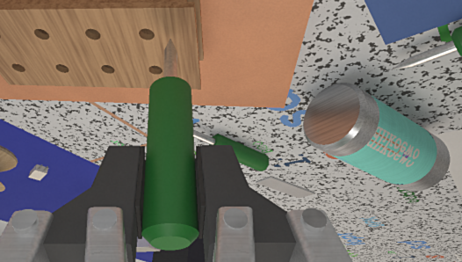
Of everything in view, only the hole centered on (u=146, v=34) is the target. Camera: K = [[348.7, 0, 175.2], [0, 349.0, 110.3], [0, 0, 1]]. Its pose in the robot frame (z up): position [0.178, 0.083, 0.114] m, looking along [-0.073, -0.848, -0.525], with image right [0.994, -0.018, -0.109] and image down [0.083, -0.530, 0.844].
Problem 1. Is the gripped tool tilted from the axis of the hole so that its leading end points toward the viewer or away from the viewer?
away
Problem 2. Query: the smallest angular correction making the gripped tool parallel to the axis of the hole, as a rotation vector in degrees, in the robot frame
[8, -7, 0]
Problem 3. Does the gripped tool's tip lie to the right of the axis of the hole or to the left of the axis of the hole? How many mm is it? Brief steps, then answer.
Leading end at (170,39), hole at (146,34)
Gap along the axis ≈ 1.3 mm
Pushed straight in, it lands at (170,36)
Its miss has a component of 24.2 px to the right
Scale that way ≈ 2.84 px/mm
Offset = 24.2 / 2.84 = 8.5 mm
=> 8.5 mm right
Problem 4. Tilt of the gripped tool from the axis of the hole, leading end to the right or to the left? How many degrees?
5 deg left
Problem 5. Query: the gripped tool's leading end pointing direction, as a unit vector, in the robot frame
[-0.12, -0.13, -0.98]
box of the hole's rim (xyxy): [138, 28, 154, 39]
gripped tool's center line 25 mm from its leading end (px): (170,91)
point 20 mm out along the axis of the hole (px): (137,79)
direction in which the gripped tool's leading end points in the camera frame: [-0.01, -0.77, 0.64]
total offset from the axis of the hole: 8.6 mm
